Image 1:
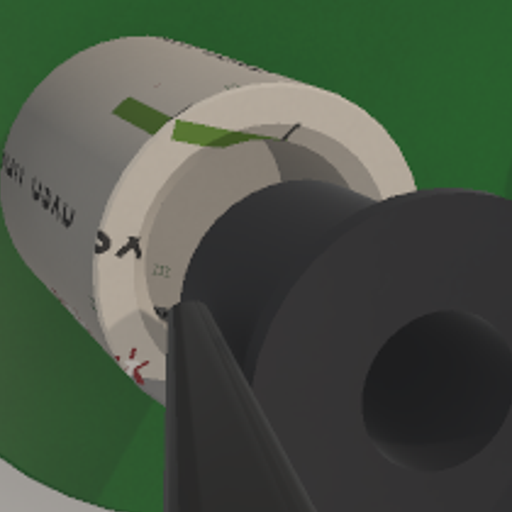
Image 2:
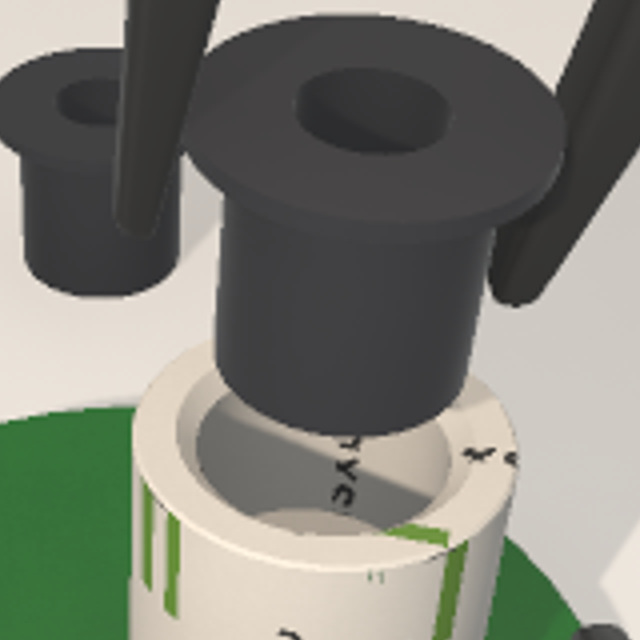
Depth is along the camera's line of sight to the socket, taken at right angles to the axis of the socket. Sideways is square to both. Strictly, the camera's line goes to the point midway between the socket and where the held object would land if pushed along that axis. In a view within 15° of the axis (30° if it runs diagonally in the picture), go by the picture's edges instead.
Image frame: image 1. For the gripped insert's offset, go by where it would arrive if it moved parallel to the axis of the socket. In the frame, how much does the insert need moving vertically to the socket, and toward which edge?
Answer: 1.6 mm, toward the top edge
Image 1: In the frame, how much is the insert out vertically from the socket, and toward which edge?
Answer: 1.6 mm, toward the bottom edge
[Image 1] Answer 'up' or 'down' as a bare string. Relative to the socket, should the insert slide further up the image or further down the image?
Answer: up
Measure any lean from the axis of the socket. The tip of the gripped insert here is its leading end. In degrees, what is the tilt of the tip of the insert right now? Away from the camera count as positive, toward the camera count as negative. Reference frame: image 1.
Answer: +2°
